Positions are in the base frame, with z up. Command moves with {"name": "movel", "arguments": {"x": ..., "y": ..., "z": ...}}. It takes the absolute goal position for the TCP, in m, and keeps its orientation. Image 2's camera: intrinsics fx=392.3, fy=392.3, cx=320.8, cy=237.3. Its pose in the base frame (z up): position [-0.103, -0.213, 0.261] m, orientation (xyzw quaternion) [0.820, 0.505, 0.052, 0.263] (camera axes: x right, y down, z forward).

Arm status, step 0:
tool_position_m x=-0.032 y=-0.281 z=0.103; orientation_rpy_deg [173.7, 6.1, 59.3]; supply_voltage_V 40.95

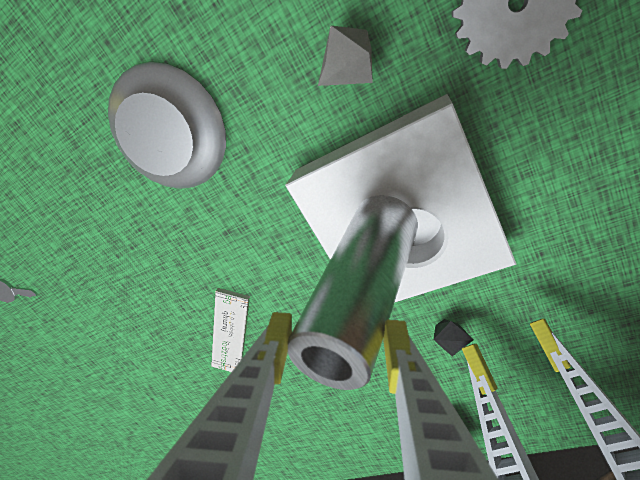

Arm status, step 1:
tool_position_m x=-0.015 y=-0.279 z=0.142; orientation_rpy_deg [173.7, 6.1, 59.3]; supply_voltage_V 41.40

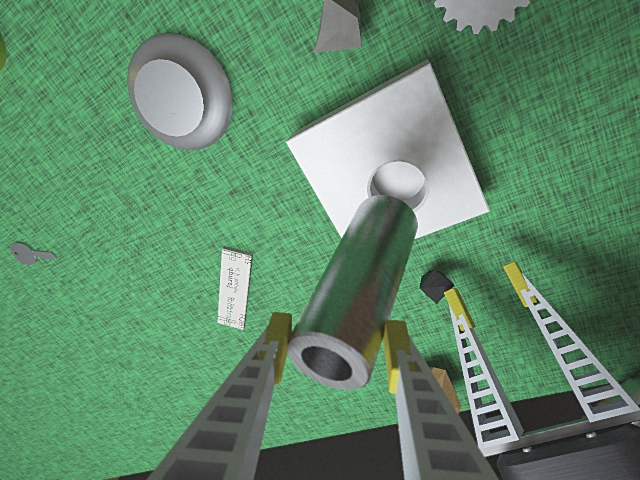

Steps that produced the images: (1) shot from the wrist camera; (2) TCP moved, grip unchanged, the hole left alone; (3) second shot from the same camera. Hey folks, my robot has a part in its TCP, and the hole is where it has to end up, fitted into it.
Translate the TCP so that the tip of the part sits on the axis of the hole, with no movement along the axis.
{"name": "movel", "arguments": {"x": -0.013, "y": -0.274, "z": 0.142}}
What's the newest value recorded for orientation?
[173.7, 6.1, 59.3]
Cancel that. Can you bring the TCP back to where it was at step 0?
{"name": "movel", "arguments": {"x": -0.032, "y": -0.281, "z": 0.103}}
